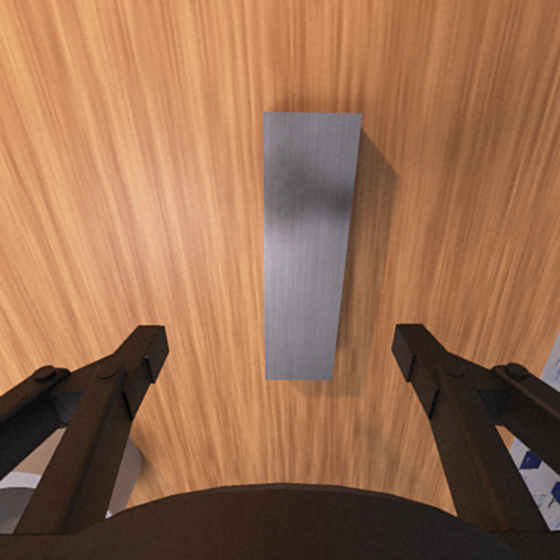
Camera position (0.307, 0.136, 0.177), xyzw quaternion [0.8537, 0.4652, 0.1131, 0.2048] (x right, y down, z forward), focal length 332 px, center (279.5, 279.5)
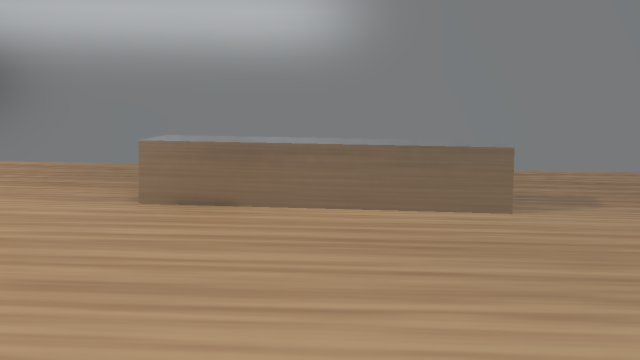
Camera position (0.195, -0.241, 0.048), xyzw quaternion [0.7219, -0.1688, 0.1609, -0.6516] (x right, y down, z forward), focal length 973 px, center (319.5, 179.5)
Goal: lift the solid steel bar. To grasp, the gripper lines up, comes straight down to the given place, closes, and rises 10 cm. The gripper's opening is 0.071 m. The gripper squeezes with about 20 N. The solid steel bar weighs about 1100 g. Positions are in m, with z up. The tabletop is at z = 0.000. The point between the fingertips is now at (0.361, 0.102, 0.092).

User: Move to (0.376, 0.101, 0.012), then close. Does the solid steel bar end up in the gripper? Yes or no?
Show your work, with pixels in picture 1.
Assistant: Open fingertips: (228, 268) and (358, 268)
Their height above the table: 0.012 m
Way in: clear.
The fingers overlap it by 0.013 m from their tips.
Width at the pads: 0.040 m
Once gripped, the pads press on it head-on.
Weight: about 1100 g
Center of mass: (302, 262), 0.004 m horizontally from the middle of where it's gripped
The pads can hold that.
Answer: Yes

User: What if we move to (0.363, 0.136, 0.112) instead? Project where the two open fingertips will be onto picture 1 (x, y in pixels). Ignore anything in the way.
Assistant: (256, 334) and (553, 332)

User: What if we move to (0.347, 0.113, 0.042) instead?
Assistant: (199, 233) and (366, 232)

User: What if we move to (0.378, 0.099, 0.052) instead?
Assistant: (215, 312) and (375, 311)

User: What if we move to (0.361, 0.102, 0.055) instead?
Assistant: (194, 283) and (365, 282)

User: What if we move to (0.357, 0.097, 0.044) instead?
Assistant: (183, 270) and (343, 269)

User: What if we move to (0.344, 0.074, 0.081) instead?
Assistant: (84, 321) and (288, 320)

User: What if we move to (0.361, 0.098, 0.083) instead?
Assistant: (166, 327) and (374, 326)

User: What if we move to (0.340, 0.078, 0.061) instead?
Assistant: (109, 280) and (290, 279)
